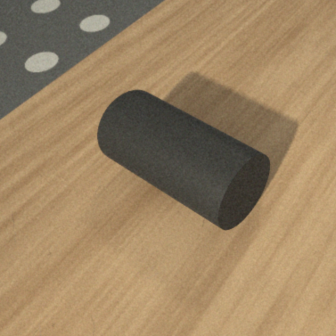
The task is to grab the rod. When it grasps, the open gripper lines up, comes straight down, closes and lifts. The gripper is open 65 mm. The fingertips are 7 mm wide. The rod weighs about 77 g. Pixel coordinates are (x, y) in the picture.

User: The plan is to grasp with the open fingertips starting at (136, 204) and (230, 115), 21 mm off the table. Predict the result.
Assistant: It's held firmly, and lifts cleanly.
